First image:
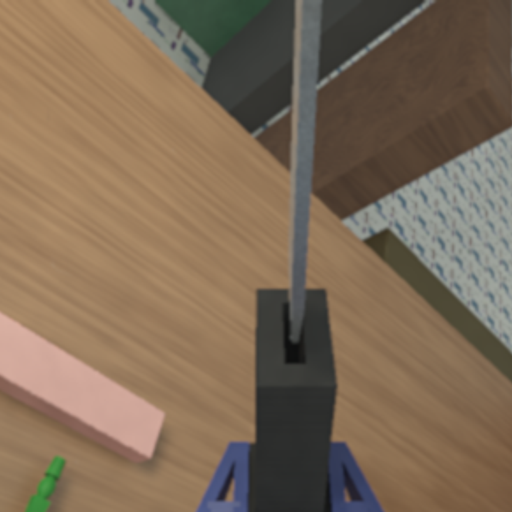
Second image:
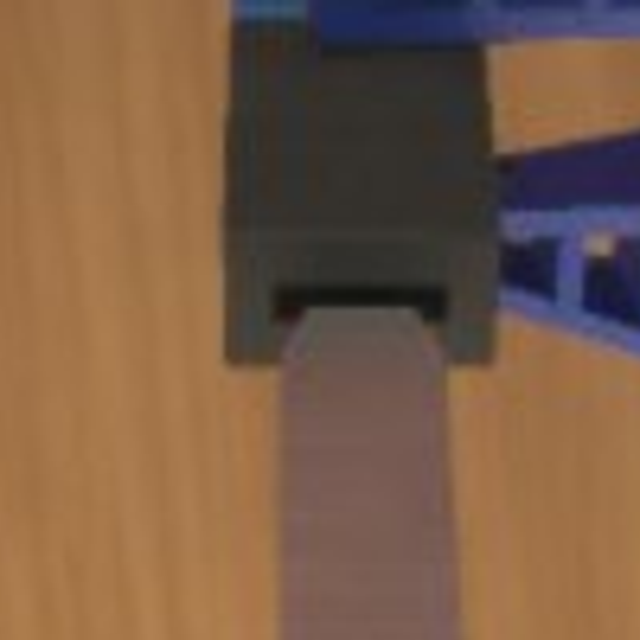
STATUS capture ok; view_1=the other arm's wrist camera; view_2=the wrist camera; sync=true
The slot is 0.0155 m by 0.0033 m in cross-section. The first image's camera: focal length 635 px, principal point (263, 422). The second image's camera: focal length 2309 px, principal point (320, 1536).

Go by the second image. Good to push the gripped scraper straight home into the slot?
Yes. It's lined up and straight, so slide it straight in.
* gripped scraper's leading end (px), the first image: (293, 323)
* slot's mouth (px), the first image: (293, 331)
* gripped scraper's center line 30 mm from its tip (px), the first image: (302, 125)
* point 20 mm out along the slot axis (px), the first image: (298, 214)
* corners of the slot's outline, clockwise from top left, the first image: (282, 302), (302, 302), (306, 364), (284, 364)
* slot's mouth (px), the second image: (361, 303)
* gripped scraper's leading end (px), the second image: (361, 313)
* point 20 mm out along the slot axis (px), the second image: (364, 433)
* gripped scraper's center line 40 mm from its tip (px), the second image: (368, 592)
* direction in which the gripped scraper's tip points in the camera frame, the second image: [0.00, -0.84, 0.55]
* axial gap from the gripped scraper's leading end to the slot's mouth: 1.6 mm
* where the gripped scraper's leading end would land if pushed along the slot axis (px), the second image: (361, 303)
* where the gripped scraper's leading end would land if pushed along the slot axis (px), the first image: (293, 331)
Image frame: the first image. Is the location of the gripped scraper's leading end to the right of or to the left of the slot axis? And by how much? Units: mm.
0.0 mm
